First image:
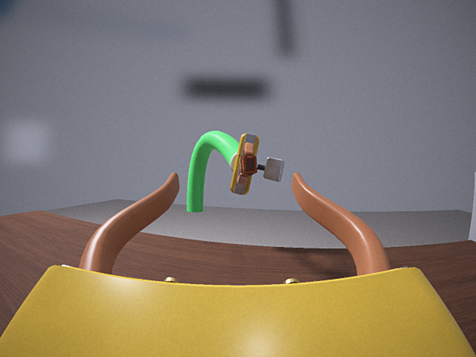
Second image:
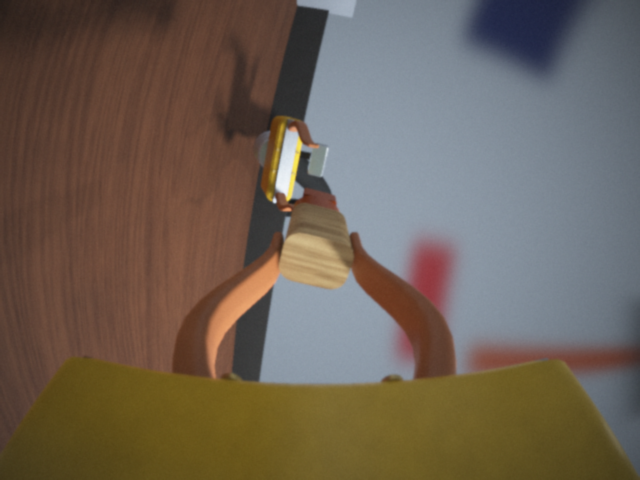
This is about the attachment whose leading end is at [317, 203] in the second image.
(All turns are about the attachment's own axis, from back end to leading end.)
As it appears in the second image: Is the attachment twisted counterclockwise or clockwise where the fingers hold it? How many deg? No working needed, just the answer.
15° clockwise
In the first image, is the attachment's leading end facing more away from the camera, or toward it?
toward
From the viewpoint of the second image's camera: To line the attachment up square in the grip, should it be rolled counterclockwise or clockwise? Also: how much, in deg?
15° counterclockwise
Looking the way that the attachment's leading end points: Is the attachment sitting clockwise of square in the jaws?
yes
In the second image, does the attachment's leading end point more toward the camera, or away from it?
away
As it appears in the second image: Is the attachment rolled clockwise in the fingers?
yes
